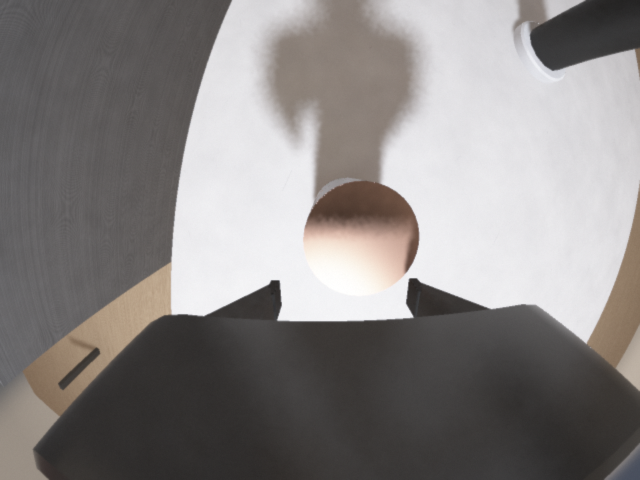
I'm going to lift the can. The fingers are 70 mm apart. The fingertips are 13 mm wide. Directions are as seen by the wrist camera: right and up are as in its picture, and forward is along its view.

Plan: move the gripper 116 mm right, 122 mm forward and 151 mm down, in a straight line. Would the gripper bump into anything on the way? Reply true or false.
false

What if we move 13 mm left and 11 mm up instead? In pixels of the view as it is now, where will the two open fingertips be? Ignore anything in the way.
(258, 272) and (385, 271)

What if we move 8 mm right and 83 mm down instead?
(298, 415) and (406, 410)
